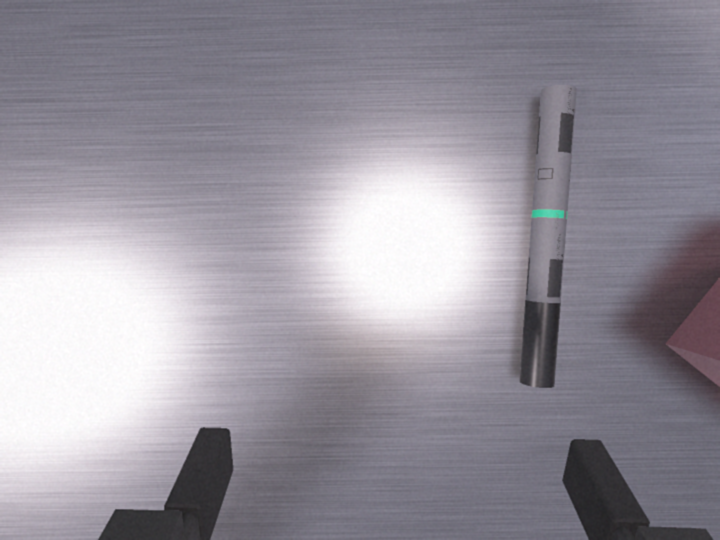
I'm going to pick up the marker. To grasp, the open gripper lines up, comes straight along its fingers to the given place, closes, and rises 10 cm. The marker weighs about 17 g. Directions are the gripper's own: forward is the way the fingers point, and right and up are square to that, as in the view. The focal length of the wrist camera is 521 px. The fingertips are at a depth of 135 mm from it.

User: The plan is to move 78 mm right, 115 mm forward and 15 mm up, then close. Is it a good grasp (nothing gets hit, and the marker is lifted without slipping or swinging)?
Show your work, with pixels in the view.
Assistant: Open fingertips: (466, 251) and (658, 256)
Their height above the table: 23 mm
Way in: clear.
Between the pads: nothing. They close 5 mm short of it.
Answer: No
